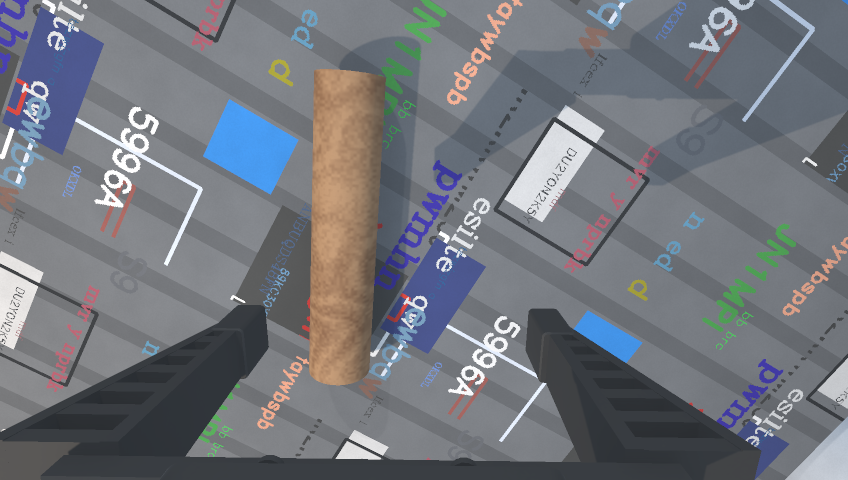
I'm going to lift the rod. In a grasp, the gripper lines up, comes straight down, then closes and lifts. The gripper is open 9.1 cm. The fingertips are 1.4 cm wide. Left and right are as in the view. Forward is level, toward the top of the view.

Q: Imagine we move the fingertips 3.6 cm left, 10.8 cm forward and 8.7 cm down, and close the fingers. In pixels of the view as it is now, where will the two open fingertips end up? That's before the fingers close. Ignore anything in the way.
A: (238, 44) and (425, 46)

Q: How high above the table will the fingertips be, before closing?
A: 0.6 cm

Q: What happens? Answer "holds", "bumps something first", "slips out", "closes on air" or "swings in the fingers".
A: closes on air

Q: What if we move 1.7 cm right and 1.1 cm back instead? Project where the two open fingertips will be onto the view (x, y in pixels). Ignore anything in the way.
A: (317, 355) and (572, 359)

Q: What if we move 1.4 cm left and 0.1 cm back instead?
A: (229, 330) and (487, 333)
